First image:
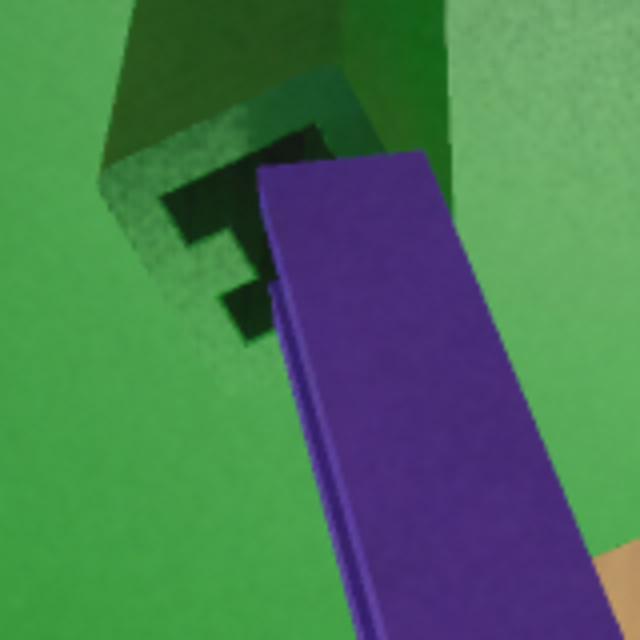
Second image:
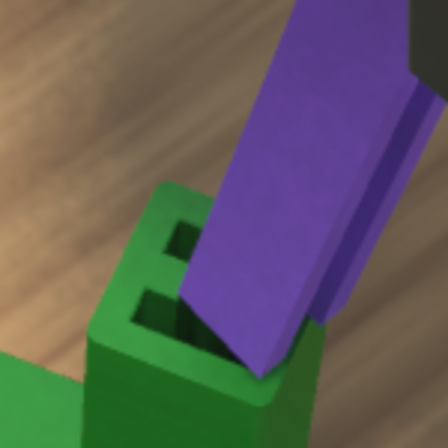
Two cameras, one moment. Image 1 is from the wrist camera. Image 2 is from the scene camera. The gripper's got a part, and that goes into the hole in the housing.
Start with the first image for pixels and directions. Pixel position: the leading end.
[347, 235]

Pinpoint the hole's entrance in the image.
[279, 236]

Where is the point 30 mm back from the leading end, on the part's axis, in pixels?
[434, 499]

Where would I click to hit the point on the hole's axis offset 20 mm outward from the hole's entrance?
[266, 411]

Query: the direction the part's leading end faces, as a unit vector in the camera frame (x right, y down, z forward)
[-0.22, -0.59, 0.78]

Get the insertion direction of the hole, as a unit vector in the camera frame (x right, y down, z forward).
[-0.08, -0.62, 0.78]

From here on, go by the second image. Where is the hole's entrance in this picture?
[213, 292]

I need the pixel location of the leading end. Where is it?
[260, 301]

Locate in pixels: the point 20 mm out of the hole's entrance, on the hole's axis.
[228, 156]

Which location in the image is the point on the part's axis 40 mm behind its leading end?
[368, 63]

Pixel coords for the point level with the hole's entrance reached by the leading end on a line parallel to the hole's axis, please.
[258, 317]

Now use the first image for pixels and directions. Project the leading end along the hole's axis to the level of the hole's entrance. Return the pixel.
[347, 216]

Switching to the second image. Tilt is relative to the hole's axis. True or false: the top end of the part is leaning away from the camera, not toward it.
False

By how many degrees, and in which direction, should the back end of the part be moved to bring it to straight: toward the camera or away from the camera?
4°, away from the camera

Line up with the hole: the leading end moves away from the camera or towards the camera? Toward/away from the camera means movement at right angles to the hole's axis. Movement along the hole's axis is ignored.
Away

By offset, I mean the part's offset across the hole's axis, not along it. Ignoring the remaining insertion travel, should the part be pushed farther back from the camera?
Yes.

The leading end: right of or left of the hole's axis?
Right

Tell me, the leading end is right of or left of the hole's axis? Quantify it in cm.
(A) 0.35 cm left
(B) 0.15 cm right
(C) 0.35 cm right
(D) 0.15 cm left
C

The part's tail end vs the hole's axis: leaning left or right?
Right

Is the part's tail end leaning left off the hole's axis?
No

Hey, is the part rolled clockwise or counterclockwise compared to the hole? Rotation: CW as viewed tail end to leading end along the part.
Clockwise

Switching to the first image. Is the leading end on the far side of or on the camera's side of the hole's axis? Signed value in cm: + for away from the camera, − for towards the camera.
-0.15
